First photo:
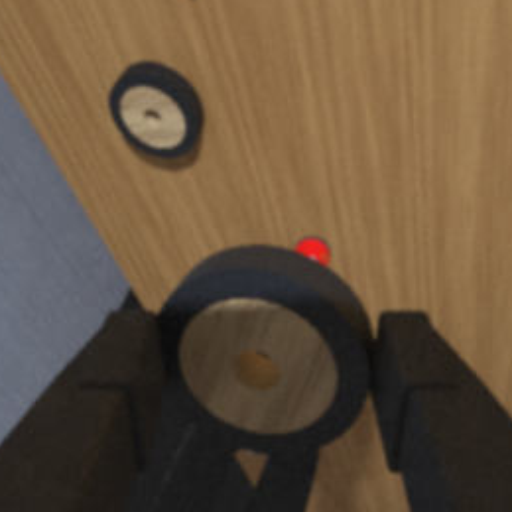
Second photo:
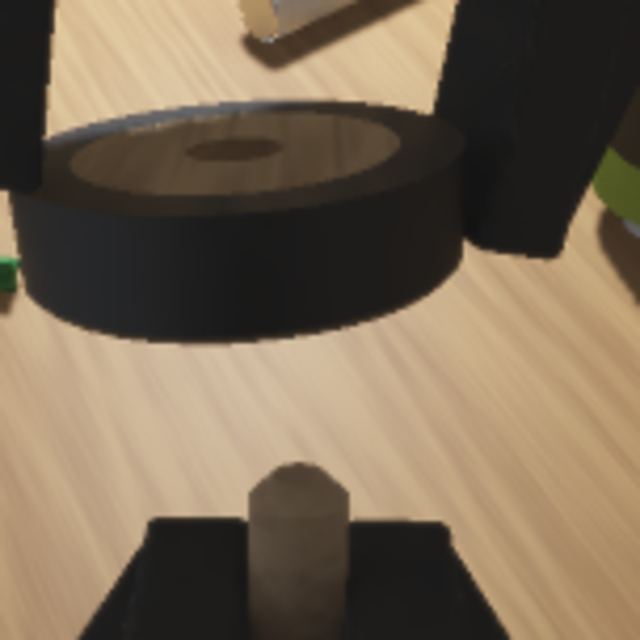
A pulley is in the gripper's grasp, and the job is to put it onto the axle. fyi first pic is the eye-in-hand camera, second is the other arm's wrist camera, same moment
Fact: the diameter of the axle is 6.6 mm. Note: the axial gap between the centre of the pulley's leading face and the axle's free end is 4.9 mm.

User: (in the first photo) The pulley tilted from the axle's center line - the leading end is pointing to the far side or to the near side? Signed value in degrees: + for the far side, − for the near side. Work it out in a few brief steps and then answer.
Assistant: If it were straight, the pulley would be seen about 33° from end-on
It's seen about 35° from end-on
Its tail end leans 35 - 33 = 2° to the far side, so its leading end points to the near side
So: -2
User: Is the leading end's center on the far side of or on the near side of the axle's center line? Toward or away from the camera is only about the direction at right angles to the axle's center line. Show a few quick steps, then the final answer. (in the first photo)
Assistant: The first photo: leading end at (270, 340), axle at (257, 450)
The second photo: leading end at (243, 267), axle at (299, 473)
Let g be the gap along the axis, d the offset away from the first photo's camera, and s the offset to the right in the first photo
s ≈ -3.5 mm
In the first photo it looks -18.5 mm out along the axis: 0.69 g + 0.73 d + 0.02 s = -18.5
In the second photo it looks 16.7 mm out along the axis: 0.91 g - 0.41 d + 0.02 s = 16.7
Solving: g = 4.9 mm, d = -29.9 mm
So: near side
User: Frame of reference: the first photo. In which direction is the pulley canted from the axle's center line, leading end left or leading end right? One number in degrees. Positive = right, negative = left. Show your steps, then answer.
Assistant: Leading end at (270, 340)
10 mm back along its center line: (254, 373)
If it were straight, that would be at (259, 373)
The difference has a component of 4.2 px left
At about 6.34 px/mm, that's 4.2 / 6.34 = 0.7 mm
Its tail end leans asin(0.7 / 10) = 4° that way, so its leading end points right
So: 4
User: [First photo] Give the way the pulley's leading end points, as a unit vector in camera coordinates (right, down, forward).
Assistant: [0.24, -0.56, 0.80]
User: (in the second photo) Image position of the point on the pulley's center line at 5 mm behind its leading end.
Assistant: (238, 205)
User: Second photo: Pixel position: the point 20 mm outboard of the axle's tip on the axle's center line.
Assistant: (305, 143)
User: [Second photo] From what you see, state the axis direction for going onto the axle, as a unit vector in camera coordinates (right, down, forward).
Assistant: [-0.01, 0.85, 0.52]
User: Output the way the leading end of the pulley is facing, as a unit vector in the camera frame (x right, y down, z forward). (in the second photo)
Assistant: [0.06, 0.83, 0.56]
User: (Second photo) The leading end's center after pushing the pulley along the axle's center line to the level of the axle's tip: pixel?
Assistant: (243, 326)
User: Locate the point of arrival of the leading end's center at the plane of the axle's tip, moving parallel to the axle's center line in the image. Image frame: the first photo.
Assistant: (274, 326)
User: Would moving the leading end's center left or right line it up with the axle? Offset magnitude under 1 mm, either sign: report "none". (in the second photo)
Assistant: right
